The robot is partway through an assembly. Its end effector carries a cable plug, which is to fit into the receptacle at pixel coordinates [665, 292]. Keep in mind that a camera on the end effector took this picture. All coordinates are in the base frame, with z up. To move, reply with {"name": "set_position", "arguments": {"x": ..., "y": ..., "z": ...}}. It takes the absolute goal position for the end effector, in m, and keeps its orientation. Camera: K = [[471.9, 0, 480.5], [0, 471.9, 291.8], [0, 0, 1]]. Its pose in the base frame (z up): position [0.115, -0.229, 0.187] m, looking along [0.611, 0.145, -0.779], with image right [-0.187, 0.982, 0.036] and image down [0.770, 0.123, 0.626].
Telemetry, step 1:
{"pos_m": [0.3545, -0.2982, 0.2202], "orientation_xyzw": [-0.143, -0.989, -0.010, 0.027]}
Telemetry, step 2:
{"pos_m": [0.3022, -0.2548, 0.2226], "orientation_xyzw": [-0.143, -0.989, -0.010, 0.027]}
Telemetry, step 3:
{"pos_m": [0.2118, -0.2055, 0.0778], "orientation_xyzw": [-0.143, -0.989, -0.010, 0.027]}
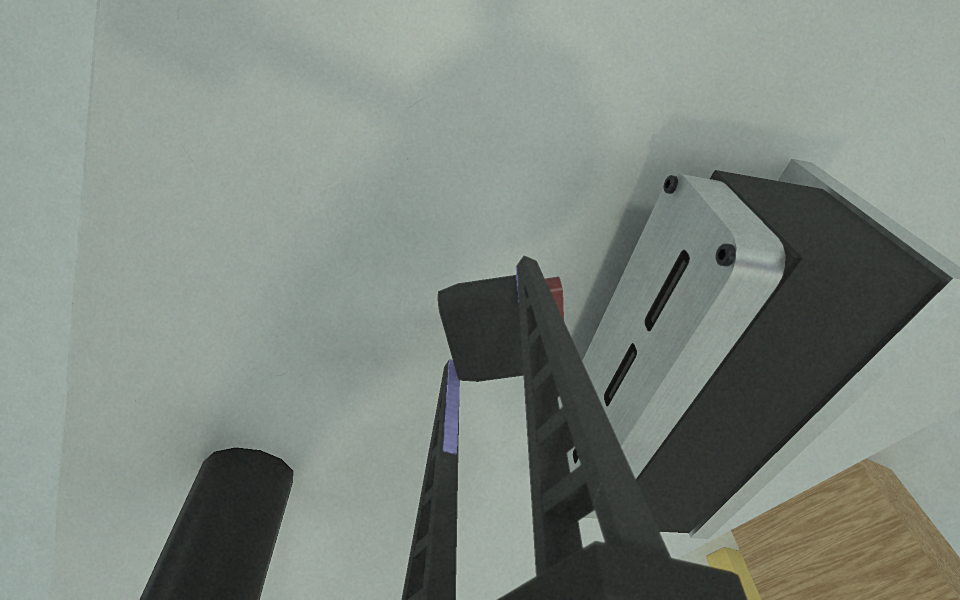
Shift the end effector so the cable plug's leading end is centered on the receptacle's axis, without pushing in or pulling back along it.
{"name": "set_position", "arguments": {"x": 0.2116, "y": -0.2055, "z": 0.0551}}
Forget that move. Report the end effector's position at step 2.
[0.3022, -0.2548, 0.2226]
